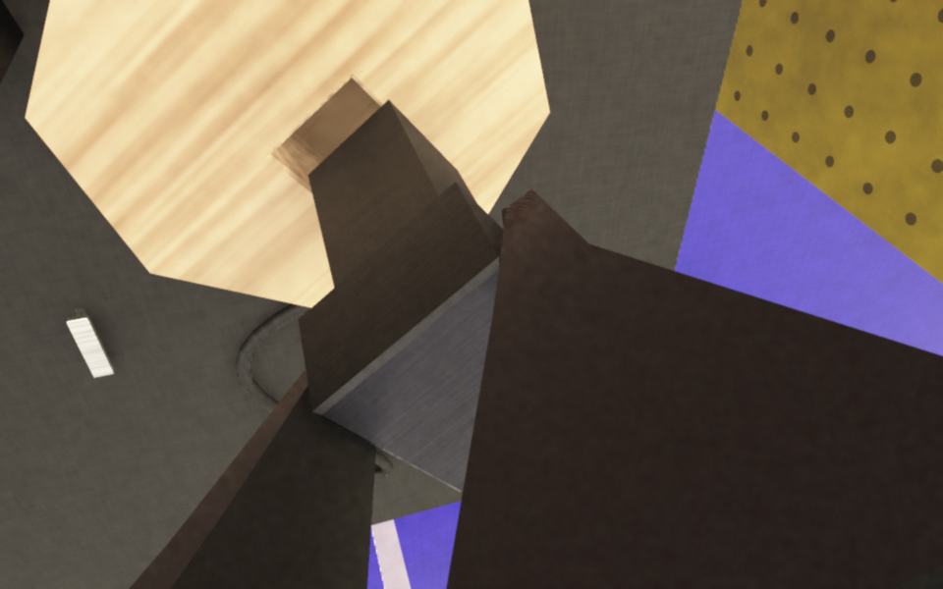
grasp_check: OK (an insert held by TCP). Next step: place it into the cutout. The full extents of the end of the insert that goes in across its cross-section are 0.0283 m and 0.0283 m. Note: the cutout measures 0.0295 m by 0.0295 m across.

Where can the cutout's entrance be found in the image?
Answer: (350, 153)
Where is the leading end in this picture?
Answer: (384, 170)
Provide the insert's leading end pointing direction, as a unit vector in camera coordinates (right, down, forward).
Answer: [-0.29, -0.60, 0.75]
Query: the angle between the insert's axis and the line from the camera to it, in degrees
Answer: 29 deg
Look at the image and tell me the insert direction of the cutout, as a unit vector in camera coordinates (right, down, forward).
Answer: [-0.30, -0.62, 0.73]
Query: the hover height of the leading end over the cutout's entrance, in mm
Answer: 8.2 mm
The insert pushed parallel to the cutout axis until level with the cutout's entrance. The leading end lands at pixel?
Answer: (378, 155)
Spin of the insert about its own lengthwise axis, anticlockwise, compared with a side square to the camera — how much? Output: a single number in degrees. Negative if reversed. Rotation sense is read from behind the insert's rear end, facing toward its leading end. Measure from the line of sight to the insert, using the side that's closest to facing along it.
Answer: 22
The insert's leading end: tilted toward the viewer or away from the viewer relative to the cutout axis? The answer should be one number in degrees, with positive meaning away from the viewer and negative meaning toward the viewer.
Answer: 2
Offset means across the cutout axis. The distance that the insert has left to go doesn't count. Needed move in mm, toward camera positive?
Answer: 3.5 mm
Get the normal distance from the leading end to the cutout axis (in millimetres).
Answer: 7.6 mm
